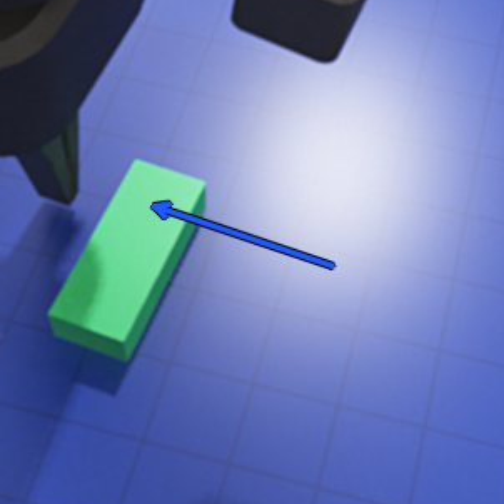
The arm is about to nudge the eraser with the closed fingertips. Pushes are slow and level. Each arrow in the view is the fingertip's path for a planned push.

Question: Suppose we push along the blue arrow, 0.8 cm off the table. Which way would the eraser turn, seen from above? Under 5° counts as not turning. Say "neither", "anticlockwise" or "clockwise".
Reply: anticlockwise
